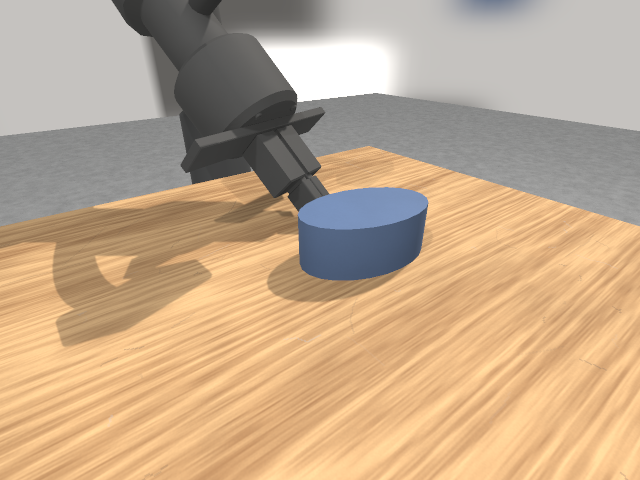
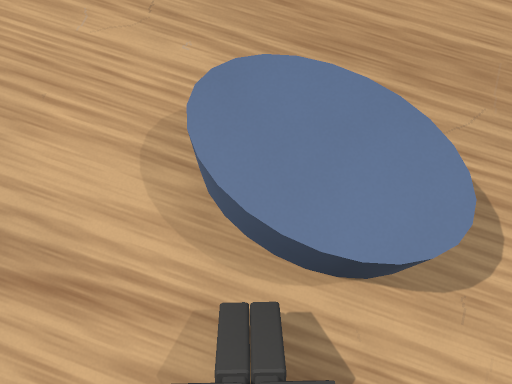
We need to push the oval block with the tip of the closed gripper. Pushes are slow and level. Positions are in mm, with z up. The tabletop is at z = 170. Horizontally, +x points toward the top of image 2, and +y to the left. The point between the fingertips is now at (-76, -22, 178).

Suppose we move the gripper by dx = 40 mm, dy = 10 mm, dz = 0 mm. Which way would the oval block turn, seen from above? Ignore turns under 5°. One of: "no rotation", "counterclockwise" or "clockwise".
clockwise

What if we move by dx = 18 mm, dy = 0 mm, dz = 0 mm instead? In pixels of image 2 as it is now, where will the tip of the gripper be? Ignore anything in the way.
(250, 260)

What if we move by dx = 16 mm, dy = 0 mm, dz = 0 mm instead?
(250, 266)

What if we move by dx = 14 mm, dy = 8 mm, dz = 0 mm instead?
(221, 275)

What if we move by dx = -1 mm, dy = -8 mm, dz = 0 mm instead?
(280, 334)

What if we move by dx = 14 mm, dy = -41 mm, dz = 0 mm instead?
(398, 277)
